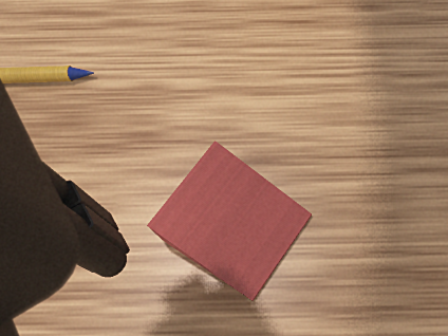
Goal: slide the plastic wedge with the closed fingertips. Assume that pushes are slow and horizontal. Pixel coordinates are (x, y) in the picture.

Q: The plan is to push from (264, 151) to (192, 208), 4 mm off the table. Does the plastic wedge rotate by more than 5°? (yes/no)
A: yes
